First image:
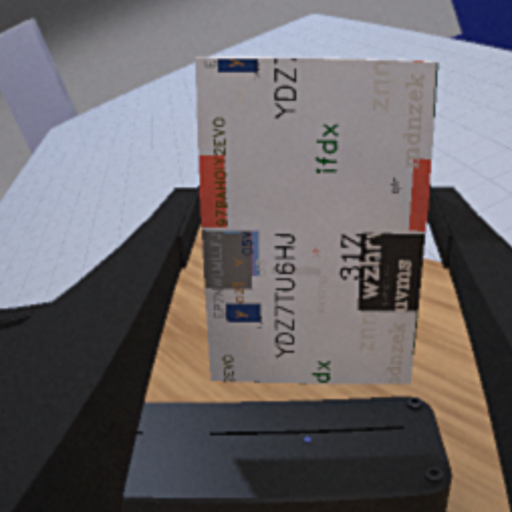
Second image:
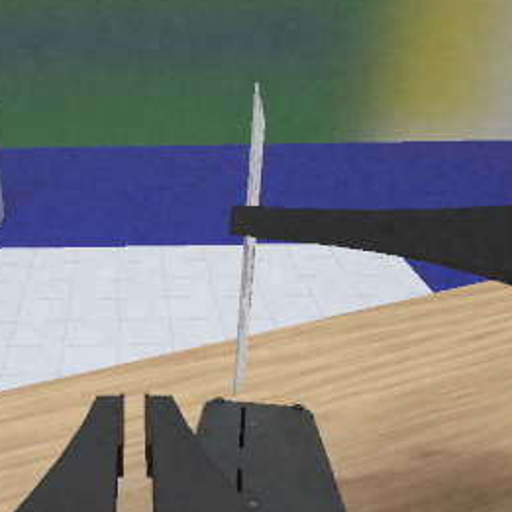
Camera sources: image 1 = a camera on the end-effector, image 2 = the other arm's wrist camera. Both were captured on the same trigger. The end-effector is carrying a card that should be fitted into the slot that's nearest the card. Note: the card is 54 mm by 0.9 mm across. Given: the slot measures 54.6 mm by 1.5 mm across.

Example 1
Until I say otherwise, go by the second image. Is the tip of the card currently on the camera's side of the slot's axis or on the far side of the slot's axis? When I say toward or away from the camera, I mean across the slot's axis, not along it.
Far side
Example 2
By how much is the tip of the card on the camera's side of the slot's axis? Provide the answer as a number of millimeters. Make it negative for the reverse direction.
-1.2
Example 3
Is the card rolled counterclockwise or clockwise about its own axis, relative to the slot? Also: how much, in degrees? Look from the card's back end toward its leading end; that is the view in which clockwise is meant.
Clockwise, 2.7°
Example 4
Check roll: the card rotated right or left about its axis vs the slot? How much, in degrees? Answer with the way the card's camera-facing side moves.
Left, 2.7°
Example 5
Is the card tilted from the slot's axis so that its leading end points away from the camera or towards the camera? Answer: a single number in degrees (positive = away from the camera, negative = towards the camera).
-1.3
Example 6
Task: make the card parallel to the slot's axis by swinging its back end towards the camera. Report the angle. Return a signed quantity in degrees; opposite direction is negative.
1.3
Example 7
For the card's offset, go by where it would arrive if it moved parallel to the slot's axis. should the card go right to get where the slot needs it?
yes
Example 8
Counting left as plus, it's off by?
2.4 mm
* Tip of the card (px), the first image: (310, 383)
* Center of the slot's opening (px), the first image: (307, 431)
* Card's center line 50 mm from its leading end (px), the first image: (314, 209)
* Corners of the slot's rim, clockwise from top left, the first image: (212, 431), (400, 425), (401, 429), (212, 435)
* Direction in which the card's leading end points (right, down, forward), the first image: [-0.01, 0.93, 0.38]
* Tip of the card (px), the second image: (240, 380)
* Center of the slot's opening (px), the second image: (242, 425)
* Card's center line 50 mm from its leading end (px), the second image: (251, 226)
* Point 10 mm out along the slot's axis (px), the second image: (245, 397)
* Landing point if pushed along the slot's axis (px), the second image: (235, 423)
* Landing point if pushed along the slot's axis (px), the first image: (311, 426)
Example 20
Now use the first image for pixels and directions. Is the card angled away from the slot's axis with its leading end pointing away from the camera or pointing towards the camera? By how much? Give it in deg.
Towards, 1.2°
